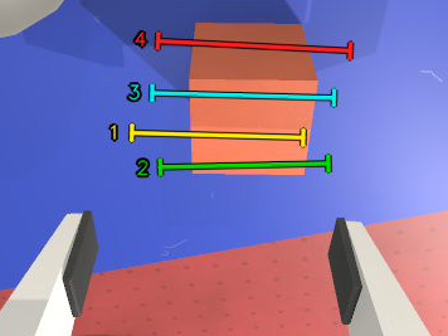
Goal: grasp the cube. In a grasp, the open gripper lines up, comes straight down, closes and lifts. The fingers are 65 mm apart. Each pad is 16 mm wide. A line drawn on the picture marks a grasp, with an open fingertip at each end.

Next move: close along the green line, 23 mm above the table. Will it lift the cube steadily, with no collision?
No
